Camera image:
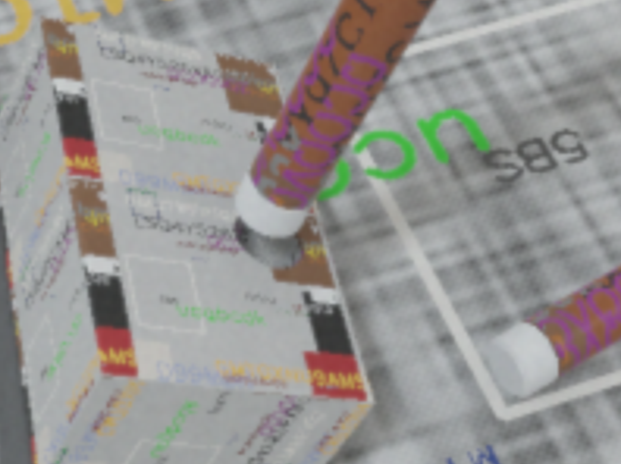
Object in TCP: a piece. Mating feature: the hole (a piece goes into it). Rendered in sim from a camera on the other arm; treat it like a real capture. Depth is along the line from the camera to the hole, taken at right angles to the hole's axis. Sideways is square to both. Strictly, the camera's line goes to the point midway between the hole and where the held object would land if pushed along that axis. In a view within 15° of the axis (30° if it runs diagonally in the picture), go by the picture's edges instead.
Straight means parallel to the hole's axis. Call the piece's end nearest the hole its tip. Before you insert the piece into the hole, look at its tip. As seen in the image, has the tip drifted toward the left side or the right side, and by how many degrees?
The right side, 2 degrees
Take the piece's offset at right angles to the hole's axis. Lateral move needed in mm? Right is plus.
3.5 mm
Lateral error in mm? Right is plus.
-3.5 mm
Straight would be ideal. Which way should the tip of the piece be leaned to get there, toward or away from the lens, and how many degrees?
Toward the lens, 5°
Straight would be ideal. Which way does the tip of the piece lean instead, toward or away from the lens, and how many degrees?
Away from the lens, 5°
